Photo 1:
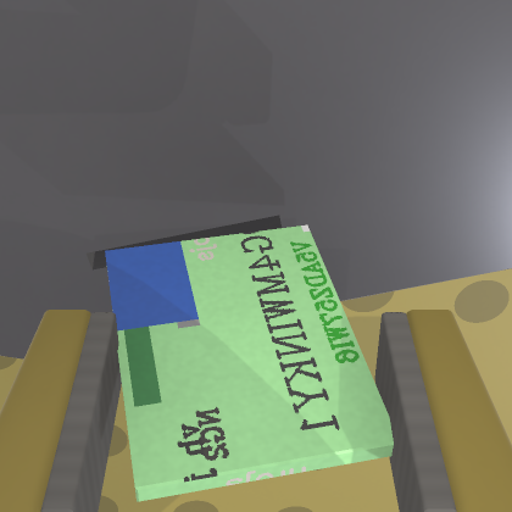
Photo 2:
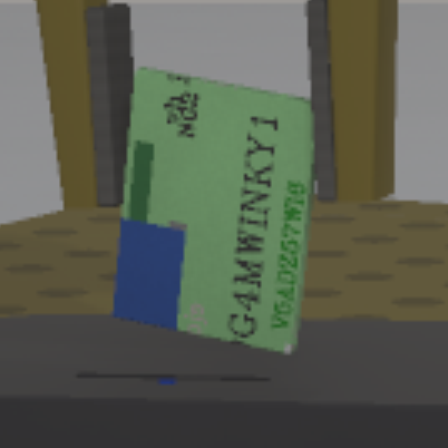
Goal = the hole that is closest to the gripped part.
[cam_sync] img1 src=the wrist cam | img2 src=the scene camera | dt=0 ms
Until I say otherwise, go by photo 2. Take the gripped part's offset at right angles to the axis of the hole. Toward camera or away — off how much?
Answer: 2 mm away from the camera.

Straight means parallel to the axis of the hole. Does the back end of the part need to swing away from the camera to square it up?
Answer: Yes

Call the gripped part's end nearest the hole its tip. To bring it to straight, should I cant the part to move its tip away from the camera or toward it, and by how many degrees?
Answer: Tip toward the camera, 8°

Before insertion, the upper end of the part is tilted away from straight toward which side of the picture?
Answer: Right

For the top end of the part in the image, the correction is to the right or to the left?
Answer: left

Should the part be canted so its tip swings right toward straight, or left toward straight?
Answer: Right

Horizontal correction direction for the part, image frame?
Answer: left

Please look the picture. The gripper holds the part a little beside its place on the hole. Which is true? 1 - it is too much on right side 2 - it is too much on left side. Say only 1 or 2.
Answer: 1
